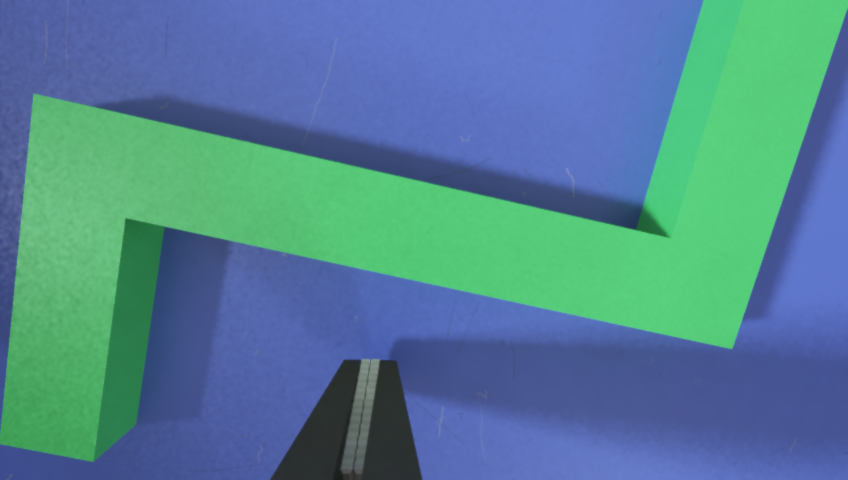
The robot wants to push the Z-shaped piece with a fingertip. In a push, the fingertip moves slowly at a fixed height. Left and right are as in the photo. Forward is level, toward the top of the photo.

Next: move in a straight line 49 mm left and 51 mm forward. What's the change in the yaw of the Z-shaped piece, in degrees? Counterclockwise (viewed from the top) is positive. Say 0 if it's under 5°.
-9
